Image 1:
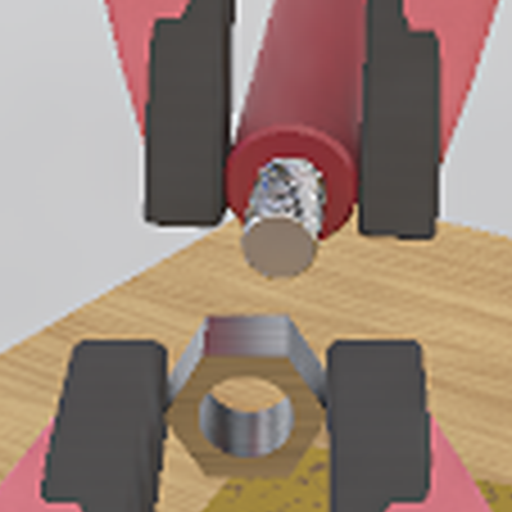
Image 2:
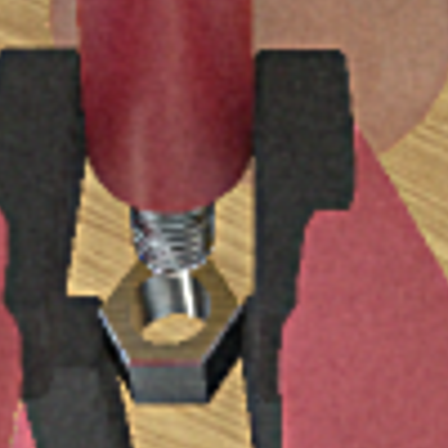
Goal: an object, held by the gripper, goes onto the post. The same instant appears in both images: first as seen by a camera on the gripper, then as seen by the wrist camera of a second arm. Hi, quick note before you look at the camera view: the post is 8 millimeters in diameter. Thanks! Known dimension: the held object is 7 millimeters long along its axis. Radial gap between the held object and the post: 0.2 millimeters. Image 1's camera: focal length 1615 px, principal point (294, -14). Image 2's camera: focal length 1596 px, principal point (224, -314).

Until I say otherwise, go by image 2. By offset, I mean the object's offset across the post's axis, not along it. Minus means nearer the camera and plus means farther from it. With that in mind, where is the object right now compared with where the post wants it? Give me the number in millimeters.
+4 mm
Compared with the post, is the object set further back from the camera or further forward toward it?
Further back
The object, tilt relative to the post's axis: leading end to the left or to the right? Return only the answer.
Left
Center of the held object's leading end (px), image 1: (249, 373)
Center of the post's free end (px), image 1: (278, 247)
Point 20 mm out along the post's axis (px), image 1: (255, 361)
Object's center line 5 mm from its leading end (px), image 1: (247, 405)
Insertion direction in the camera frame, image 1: [0.09, -0.36, 0.93]
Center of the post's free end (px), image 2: (174, 241)
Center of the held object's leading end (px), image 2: (169, 307)
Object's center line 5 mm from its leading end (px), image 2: (174, 338)
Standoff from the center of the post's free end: 16 mm
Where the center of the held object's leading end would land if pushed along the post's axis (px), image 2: (164, 204)
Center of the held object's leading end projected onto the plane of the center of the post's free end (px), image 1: (267, 283)
